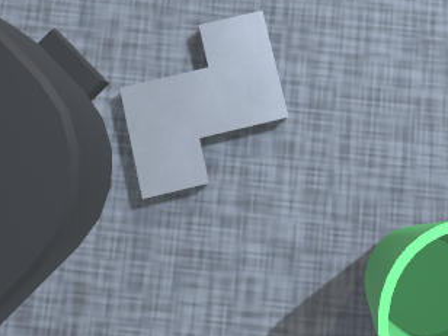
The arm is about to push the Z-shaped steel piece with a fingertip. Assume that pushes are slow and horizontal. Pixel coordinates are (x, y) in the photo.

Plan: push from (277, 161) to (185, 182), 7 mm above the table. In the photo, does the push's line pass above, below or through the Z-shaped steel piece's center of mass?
Below it

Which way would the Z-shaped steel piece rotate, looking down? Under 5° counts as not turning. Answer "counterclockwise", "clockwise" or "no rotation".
clockwise
